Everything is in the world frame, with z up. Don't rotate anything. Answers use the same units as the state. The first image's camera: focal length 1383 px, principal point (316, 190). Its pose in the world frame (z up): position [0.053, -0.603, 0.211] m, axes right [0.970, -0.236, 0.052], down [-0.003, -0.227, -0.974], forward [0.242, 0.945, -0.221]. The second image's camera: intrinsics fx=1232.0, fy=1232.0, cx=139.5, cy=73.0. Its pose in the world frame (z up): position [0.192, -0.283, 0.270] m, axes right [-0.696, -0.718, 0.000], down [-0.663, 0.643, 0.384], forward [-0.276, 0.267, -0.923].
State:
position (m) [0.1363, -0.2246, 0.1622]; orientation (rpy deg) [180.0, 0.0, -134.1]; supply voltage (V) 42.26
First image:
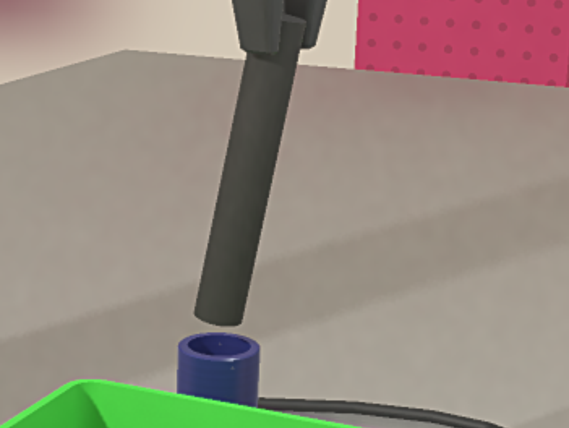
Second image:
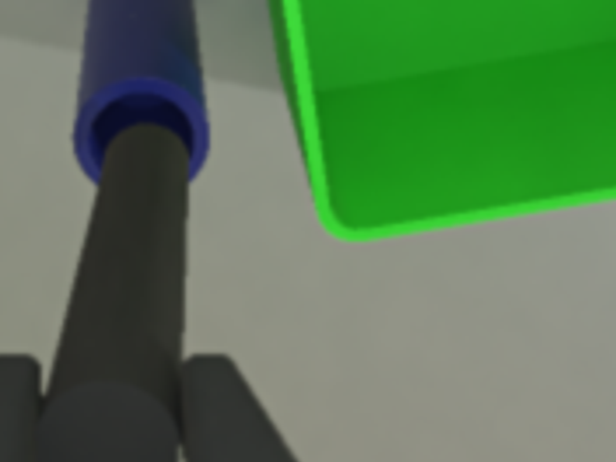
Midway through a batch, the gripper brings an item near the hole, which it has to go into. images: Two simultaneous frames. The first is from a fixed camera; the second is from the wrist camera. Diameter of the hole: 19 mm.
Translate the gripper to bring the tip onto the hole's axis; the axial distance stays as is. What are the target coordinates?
[0.1371, -0.2241, 0.1622]

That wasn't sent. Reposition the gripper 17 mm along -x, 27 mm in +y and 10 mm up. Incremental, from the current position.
[-0.0170, 0.0270, 0.0100]
